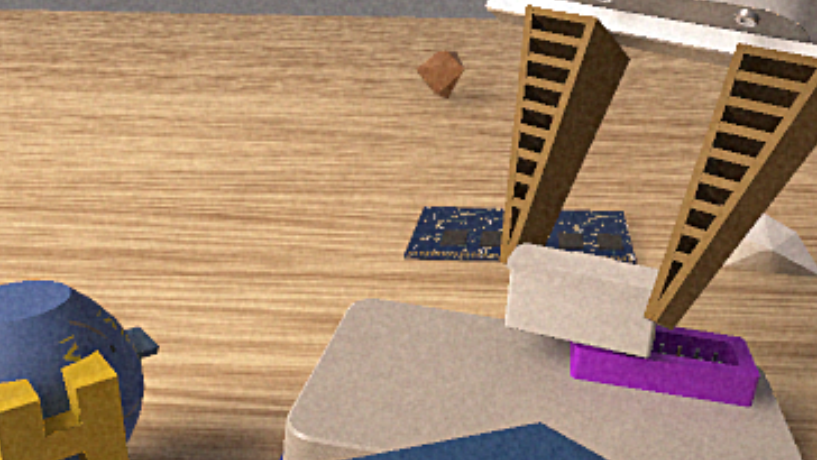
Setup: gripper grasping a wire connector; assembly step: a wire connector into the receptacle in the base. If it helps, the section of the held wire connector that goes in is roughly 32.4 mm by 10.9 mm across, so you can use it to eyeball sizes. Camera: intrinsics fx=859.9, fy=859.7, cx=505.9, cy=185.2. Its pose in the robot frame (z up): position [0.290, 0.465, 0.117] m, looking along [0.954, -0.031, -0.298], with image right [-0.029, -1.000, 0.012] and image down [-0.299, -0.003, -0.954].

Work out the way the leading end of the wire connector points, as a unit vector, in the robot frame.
[0.01, 0.09, -1.00]
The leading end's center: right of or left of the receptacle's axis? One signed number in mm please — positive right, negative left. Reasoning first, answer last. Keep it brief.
Leading end at [579, 332], receptacle at [663, 342]
Gap along the axis ≈ 0.8 mm
Pushed straight in, it lands at [578, 335]
Its miss has a component of 84.7 px left
Scale that way ≈ 4.52 px/mm
Offset = 84.7 / 4.52 = 18.7 mm
Answer: -18.7
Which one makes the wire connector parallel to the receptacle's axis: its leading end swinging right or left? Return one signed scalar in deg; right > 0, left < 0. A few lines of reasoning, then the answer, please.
Leading end at [579, 332]
10 mm back along its center line: [585, 291]
If it were straight, that would be at [587, 291]
The difference has a component of 1.8 px left
At about 4.59 px/mm, that's 1.8 / 4.59 = 0.4 mm
Its back end leans asin(0.4 / 10) = 2° that way, so its leading end points right
Answer: -2
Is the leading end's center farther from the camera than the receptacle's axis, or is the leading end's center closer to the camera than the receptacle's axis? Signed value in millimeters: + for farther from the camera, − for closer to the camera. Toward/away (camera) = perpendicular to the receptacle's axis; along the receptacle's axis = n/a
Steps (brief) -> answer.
Leading end at [579, 332], receptacle at [663, 342]
Gap along the axis ≈ 0.8 mm
Pushed straight in, it lands at [578, 335]
Its miss has a component of 12.1 px closer to the camera
Scale that way ≈ 1.99 px/mm
Offset = 12.1 / 1.99 = 6.1 mm
Answer: -6.1
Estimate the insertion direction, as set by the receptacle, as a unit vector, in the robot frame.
[0.01, 0.13, -0.99]
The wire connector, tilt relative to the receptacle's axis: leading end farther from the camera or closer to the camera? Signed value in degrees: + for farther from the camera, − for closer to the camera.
+1
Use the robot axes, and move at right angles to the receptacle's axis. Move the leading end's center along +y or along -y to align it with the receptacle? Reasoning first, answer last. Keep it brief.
Move right ≈ 18.7 mm, along [-0.24, -0.96, -0.13]
Move farther from the camera ≈ 6.1 mm, along [0.97, -0.24, -0.02]
y: 18.7 × -0.96 + 6.1 × -0.24 = -19.4 mm
Answer: -y
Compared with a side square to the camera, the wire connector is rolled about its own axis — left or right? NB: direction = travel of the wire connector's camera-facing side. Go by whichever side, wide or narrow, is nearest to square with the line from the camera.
Left
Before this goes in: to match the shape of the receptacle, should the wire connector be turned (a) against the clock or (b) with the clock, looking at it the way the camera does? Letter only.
a
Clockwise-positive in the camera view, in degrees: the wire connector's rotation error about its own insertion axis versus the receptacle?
11°
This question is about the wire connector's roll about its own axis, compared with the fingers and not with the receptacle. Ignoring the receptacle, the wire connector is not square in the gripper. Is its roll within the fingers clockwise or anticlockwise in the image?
Anticlockwise
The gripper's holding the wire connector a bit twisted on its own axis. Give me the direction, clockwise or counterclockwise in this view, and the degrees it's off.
Counterclockwise, 21°
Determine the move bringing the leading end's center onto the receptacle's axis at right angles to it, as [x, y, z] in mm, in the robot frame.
[1.3, -19.5, -2.6]
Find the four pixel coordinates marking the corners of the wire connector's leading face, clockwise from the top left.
[515, 307], [654, 336], [649, 359], [503, 327]
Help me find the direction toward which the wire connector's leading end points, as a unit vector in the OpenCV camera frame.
[-0.10, 0.95, 0.31]
